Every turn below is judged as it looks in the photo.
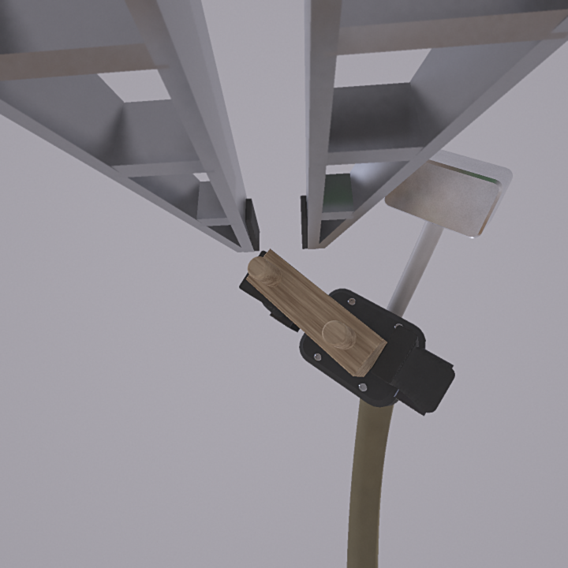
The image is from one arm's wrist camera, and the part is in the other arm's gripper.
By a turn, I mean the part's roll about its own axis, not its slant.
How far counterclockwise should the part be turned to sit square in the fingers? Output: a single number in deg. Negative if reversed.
9
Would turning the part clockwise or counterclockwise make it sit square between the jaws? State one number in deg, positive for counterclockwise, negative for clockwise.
9
